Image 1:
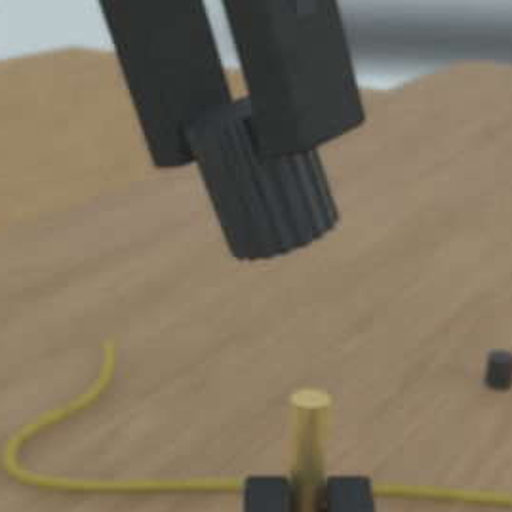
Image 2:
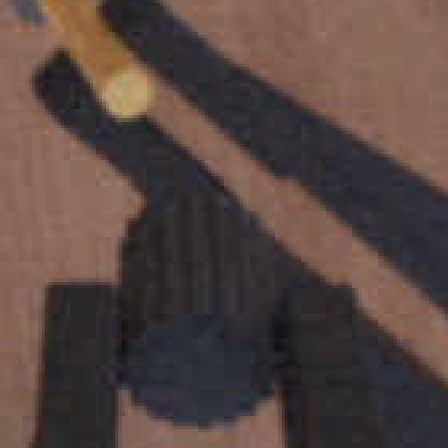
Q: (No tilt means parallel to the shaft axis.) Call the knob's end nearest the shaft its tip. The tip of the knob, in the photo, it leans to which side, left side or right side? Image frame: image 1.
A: right
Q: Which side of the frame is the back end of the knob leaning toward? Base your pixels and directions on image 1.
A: Left
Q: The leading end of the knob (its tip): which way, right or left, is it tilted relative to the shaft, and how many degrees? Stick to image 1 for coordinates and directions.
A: Right, 20°
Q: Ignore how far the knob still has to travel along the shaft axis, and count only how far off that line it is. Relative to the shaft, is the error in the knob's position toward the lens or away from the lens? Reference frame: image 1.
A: Toward the lens
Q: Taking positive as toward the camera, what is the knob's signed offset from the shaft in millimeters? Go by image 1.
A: +5 mm
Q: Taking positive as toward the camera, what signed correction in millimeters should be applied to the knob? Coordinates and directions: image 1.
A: -5 mm
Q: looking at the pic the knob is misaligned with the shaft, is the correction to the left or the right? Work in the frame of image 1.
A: to the right
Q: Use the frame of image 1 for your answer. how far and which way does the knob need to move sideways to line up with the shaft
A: 4 mm right
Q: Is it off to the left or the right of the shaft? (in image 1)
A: left
